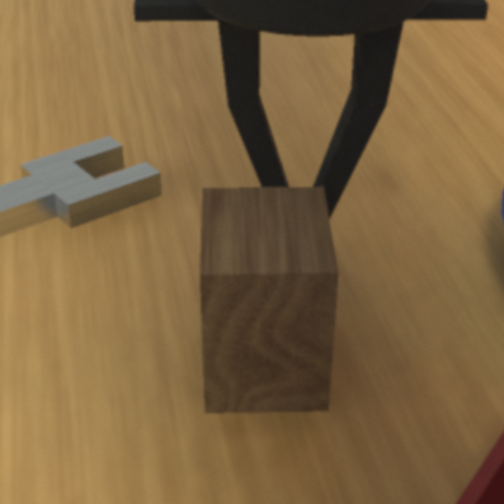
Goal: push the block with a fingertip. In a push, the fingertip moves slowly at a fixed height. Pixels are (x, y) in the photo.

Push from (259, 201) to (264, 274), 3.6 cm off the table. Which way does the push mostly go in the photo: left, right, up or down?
down

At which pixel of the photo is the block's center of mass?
(264, 298)

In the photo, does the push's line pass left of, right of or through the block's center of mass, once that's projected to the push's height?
Through it

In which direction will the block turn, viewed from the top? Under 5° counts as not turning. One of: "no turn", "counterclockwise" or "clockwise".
no turn
